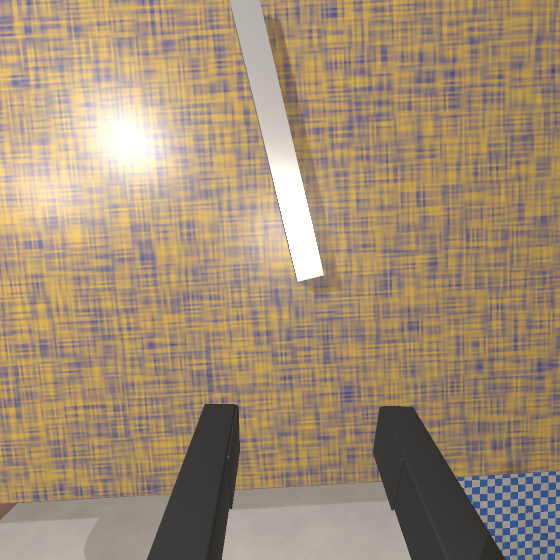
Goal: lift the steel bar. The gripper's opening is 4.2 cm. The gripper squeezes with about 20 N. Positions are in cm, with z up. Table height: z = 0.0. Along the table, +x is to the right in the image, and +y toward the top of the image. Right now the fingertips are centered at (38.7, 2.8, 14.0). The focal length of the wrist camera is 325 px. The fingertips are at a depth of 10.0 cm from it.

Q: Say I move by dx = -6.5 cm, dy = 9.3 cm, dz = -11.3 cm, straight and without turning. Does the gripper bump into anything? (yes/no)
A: no

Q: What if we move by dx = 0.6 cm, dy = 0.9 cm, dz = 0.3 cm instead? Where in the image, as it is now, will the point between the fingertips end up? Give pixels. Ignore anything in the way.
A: (328, 405)

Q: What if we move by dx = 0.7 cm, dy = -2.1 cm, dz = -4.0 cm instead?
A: (315, 426)
